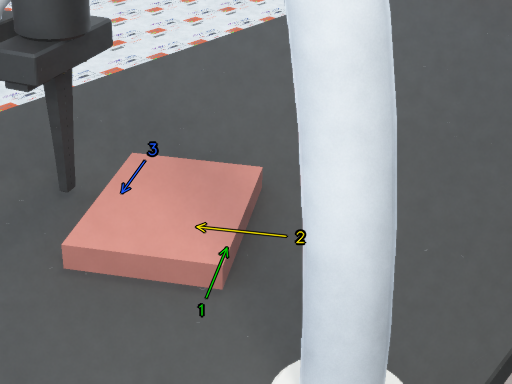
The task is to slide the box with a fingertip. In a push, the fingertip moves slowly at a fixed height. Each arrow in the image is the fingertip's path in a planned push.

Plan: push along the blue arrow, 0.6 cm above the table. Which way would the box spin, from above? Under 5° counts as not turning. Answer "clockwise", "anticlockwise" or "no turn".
anticlockwise
